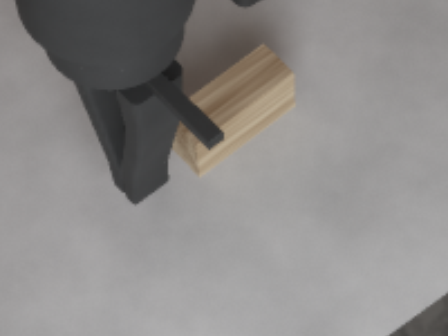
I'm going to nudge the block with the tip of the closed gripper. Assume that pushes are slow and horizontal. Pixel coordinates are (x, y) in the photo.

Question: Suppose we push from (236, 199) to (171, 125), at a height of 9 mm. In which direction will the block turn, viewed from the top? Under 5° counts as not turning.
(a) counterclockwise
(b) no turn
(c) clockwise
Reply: c
